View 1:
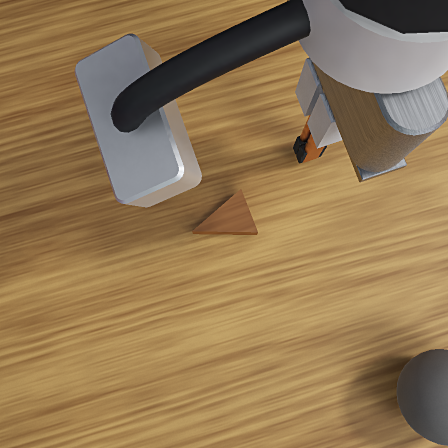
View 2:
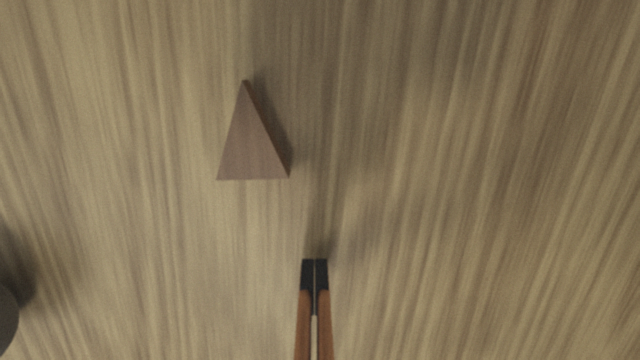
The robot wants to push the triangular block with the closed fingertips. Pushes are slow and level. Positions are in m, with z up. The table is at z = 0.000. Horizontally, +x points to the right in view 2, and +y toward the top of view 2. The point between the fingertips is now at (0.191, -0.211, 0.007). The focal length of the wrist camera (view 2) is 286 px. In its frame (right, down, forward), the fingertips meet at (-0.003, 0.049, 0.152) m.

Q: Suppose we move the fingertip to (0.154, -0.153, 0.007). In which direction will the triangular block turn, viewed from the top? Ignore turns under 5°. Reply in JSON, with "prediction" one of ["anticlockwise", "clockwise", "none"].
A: {"prediction": "clockwise"}
